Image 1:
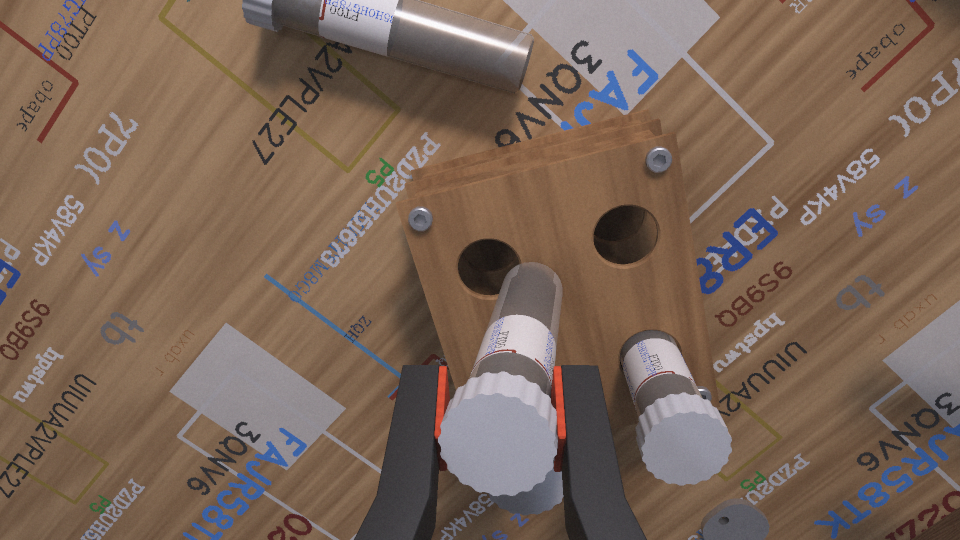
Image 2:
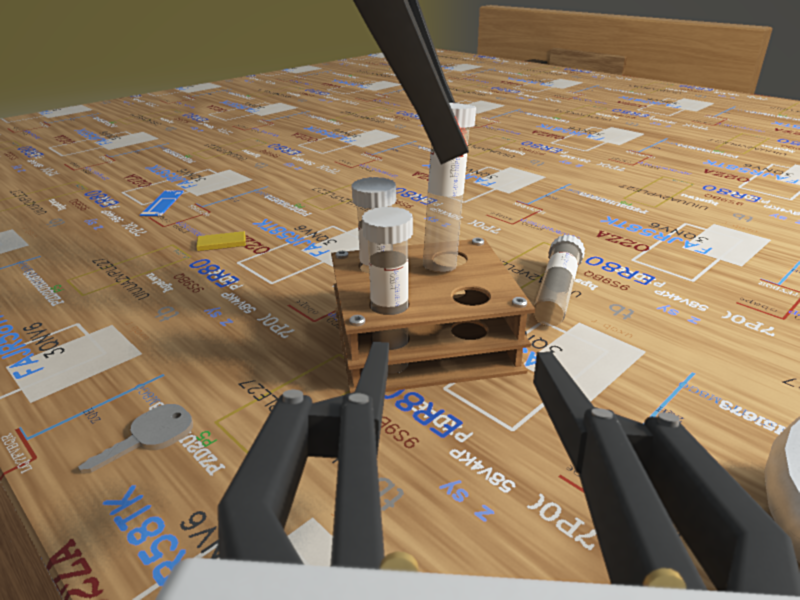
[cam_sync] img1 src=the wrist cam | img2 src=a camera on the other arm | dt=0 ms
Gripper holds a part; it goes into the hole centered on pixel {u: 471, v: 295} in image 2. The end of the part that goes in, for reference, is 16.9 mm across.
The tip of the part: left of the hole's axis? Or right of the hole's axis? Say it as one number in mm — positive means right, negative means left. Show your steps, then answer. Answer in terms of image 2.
Tip at (439, 266), hole at (471, 295)
Gap along the axis ≈ 1.2 mm
Pushed straight in, it lands at (439, 269)
Its miss has a component of 32.7 px left
Scale that way ≈ 2.07 px/mm
Offset = 32.7 / 2.07 = 15.8 mm
Answer: -15.8

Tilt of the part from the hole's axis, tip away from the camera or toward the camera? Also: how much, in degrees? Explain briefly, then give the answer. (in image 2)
Tip at (439, 266)
50 mm back along its center line: (447, 167)
If it were straight, that would be at (441, 170)
The difference has a component of 4.6 px away from the camera
At about 0.72 px/mm, that's 4.6 / 0.72 = 6.4 mm
Its back end leans asin(6.4 / 50) = 7° that way, so its tip points toward the camera
Answer: toward, 7°

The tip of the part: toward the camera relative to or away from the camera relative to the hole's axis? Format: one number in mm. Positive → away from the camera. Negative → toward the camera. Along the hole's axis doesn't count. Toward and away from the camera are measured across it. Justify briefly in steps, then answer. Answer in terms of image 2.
Image 2: tip at (439, 266), hole at (471, 295)
Image 1: tip at (532, 289), hole at (626, 237)
Let g be the gap along the axis, d the offset away from image 2's camera, and s the offset to the right in image 2
s ≈ -15.8 mm
In image 2 it looks 13.4 mm out along the axis: 0.86 g + 0.51 d + 0.02 s = 13.4
In image 1 it looks -29.3 mm across the axis (right is positive): -0.87 d + 0.5 s = -29.3
Solving: g = 1.4 mm, d = 24.6 mm
Answer: 24.6
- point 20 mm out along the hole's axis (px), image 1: (639, 264)
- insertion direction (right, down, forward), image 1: [0.03, -0.38, 0.92]
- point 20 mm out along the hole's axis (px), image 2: (473, 257)
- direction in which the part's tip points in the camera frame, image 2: [-0.05, 0.91, 0.41]
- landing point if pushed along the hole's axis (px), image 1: (532, 287)
